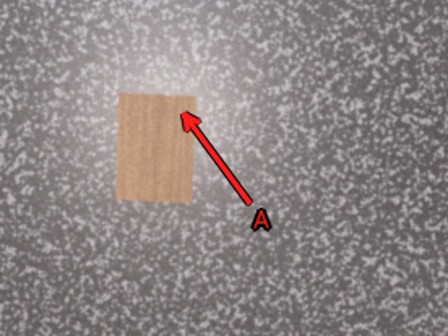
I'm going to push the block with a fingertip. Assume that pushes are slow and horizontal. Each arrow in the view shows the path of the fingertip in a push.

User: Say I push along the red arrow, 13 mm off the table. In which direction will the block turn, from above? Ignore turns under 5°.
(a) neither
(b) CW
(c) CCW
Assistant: c
